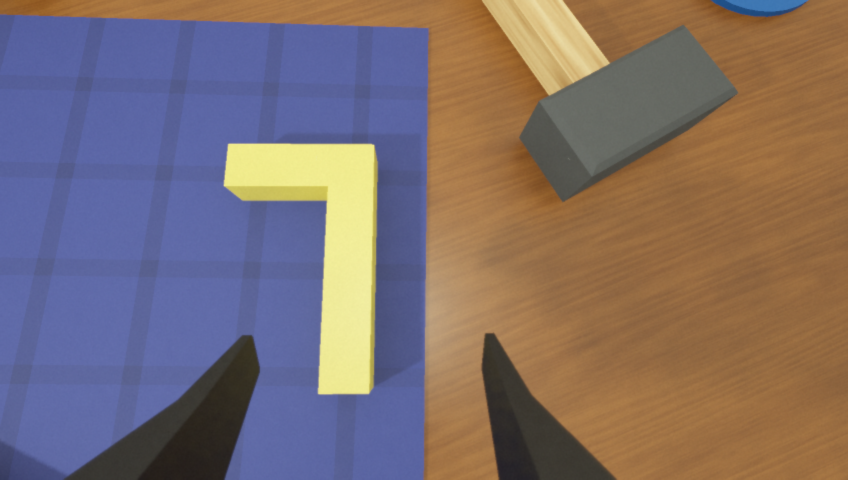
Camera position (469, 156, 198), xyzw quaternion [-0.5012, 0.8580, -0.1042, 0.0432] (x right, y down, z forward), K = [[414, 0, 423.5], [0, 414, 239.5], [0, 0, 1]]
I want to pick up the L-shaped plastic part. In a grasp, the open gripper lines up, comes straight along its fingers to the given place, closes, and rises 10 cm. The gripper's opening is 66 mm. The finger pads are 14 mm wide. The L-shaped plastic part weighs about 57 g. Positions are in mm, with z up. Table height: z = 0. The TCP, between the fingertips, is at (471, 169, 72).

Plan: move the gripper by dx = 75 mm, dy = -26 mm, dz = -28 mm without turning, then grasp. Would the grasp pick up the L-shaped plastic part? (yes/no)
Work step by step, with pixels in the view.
Open fingertips: (263, 144) and (429, 145)
Their height above the table: 44 mm
Way in: clear.
Between the pads: nothing. They close 25 mm short of it.
Answer: no
